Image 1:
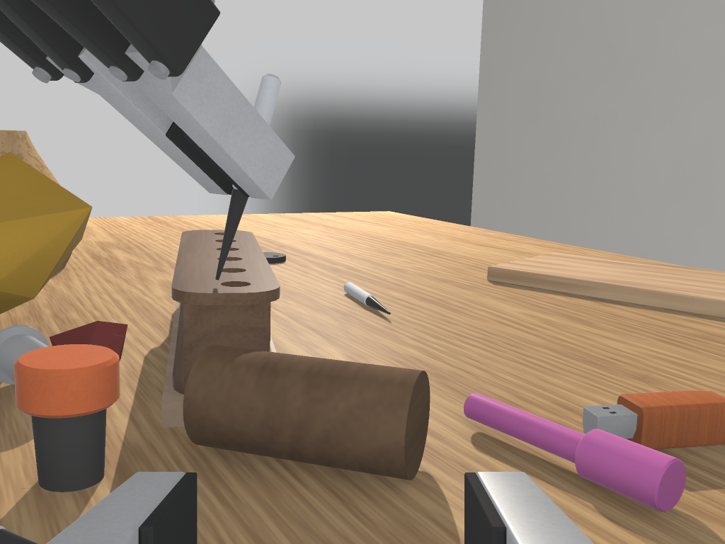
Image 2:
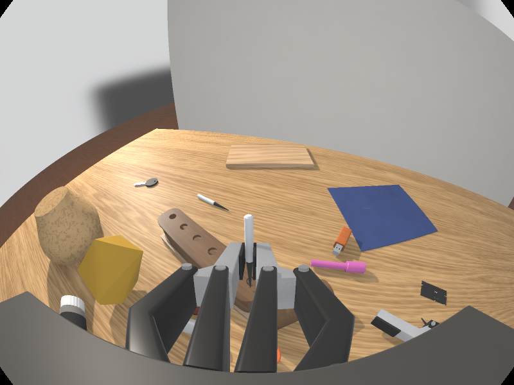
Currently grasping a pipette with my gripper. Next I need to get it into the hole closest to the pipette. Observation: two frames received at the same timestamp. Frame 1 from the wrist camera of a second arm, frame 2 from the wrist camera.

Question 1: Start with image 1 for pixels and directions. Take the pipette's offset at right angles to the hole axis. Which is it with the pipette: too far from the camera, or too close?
Too close to the camera, 3.4 mm.
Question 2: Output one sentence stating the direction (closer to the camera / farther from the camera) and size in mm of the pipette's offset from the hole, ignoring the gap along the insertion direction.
The pipette is 3.4 mm closer to the camera.
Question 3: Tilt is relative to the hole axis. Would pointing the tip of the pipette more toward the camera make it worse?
Yes
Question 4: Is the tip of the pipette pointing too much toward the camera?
Yes
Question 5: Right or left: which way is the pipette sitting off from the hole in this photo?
left
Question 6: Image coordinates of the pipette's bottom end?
(217, 279)
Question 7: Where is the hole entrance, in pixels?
(235, 284)
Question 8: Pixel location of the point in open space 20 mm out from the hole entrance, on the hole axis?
(236, 216)
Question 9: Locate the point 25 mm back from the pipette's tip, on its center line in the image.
(239, 197)
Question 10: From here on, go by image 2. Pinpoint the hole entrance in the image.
(251, 281)
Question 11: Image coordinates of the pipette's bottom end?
(250, 287)
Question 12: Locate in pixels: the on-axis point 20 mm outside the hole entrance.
(250, 269)
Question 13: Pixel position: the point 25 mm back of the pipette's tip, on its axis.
(249, 263)
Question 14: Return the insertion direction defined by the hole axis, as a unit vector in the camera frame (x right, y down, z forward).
[0.01, 0.80, 0.60]
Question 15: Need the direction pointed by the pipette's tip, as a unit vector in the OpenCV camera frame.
[0.00, 0.95, 0.30]
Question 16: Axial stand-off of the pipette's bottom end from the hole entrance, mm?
1.9 mm
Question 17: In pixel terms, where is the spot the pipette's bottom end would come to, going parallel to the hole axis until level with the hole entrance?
(250, 288)
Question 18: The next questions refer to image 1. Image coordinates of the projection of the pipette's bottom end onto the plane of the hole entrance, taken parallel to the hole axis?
(217, 286)
